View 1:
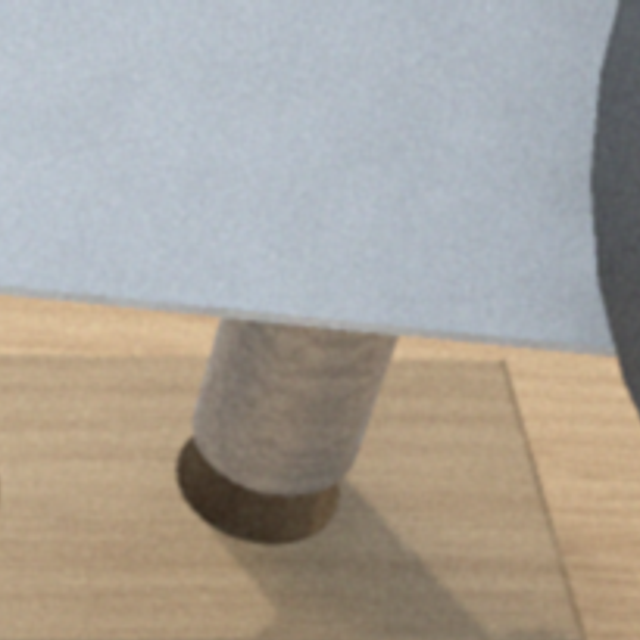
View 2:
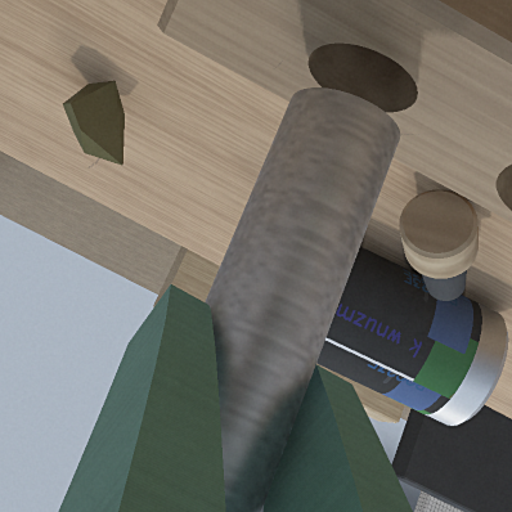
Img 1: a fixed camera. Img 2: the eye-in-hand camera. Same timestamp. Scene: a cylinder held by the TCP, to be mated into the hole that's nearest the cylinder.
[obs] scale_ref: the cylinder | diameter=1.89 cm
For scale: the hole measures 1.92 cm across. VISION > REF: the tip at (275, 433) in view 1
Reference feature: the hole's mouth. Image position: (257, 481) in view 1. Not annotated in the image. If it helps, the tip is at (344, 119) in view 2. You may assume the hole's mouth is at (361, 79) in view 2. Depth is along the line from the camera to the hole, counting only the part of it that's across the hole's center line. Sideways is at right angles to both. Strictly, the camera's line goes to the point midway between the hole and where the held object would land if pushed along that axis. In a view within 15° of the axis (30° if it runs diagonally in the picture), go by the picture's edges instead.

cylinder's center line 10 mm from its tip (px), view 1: (295, 370)
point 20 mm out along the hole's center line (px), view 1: (302, 360)
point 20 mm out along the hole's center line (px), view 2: (318, 181)
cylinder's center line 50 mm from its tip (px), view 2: (229, 409)
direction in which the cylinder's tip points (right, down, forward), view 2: [0.38, -0.88, 0.28]
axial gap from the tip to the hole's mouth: 8.1 mm
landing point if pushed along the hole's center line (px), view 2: (361, 79)
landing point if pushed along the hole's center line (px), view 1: (257, 480)
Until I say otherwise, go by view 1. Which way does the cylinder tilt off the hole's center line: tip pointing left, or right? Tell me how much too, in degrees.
right, 2°
